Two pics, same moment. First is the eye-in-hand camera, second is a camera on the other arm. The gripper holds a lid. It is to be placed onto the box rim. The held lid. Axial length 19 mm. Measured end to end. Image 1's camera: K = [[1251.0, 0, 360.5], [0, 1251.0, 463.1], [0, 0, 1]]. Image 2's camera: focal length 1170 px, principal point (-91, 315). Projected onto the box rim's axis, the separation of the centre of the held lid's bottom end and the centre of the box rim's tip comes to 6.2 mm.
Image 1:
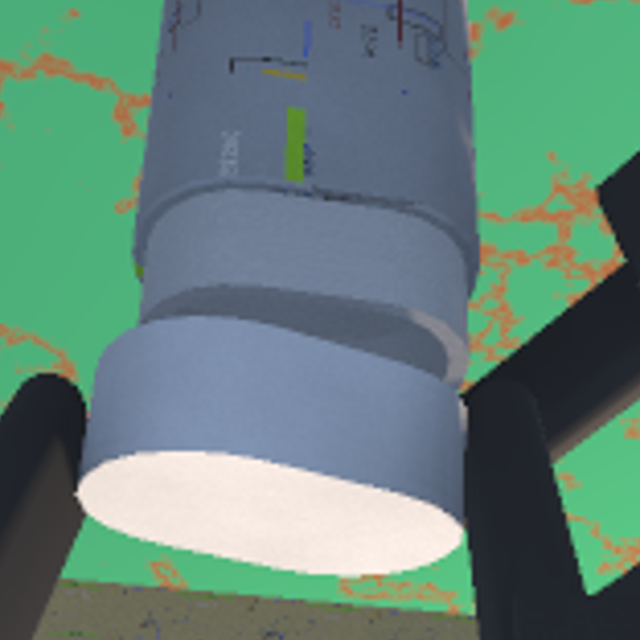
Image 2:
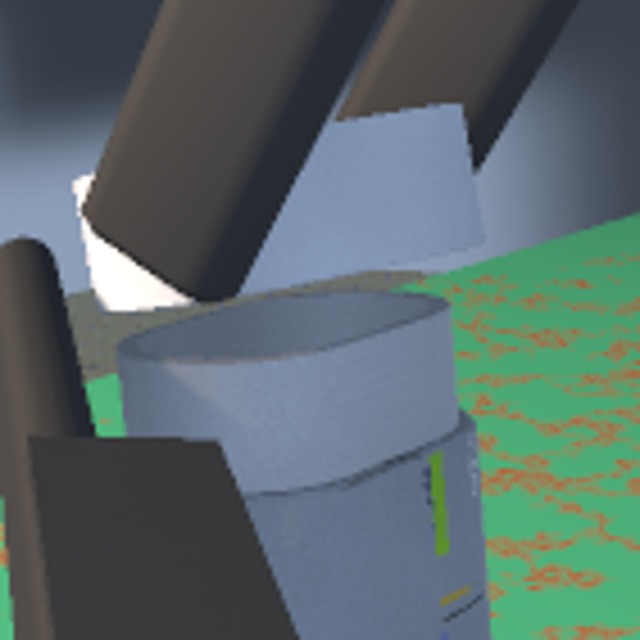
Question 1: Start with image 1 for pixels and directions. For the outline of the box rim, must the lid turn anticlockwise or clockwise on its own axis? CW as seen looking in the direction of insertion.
anticlockwise
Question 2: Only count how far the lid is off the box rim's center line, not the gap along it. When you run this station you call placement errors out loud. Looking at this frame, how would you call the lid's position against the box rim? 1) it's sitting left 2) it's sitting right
1
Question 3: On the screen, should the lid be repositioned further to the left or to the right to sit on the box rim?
It should be repositioned further to the right.
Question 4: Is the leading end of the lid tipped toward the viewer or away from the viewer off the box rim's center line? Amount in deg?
7° toward
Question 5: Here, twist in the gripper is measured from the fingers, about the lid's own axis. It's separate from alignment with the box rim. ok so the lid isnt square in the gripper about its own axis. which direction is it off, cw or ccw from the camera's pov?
cw
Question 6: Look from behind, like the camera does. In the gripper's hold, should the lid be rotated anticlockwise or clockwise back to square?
It should be rotated anticlockwise by 27 degrees.
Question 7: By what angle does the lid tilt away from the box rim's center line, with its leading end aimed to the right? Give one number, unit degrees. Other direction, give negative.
2
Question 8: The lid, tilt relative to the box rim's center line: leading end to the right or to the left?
right
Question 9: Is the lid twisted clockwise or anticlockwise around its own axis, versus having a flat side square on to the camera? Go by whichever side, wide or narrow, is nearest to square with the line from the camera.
clockwise
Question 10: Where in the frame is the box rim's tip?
(302, 363)
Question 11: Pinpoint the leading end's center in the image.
(284, 397)
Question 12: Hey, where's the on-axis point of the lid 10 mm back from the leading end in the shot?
(278, 460)
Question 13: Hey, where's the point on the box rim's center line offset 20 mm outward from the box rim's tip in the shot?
(298, 480)
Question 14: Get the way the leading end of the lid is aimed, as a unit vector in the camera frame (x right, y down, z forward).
[0.06, -0.92, 0.39]
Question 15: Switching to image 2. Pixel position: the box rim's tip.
(281, 323)
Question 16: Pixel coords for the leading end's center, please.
(286, 277)
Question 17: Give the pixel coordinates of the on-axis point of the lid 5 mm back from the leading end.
(280, 243)
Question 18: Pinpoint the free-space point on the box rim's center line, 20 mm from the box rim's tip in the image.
(267, 183)
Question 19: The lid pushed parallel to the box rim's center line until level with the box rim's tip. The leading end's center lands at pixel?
(290, 319)
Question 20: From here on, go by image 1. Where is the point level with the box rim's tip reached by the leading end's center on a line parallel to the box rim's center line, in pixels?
(285, 362)
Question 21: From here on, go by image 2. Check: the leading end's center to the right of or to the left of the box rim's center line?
right
